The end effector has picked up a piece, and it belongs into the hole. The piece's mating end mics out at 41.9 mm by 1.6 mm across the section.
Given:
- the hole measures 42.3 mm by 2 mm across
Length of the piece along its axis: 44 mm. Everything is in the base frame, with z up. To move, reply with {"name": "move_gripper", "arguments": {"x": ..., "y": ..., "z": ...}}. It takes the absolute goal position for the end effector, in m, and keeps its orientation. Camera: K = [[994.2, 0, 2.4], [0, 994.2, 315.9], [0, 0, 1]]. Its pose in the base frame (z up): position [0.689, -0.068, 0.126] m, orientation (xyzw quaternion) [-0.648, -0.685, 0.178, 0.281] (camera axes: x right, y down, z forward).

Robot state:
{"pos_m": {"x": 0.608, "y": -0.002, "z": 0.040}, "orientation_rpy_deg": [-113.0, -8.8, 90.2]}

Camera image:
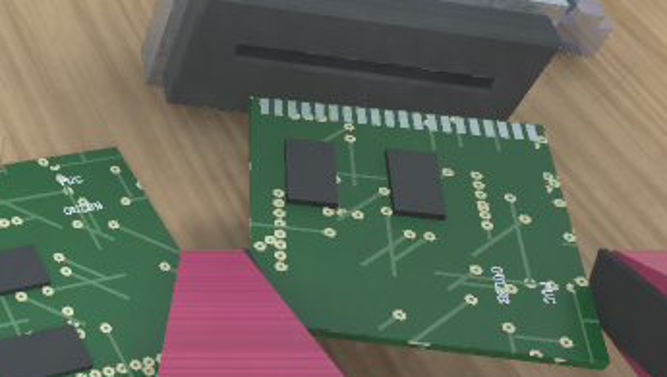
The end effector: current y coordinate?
-0.002

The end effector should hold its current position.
{"name": "move_gripper", "arguments": {"x": 0.608, "y": -0.002, "z": 0.040}}

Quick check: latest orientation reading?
[-113.0, -8.8, 90.2]

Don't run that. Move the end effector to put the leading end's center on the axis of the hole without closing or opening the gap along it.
{"name": "move_gripper", "arguments": {"x": 0.608, "y": -0.002, "z": 0.038}}
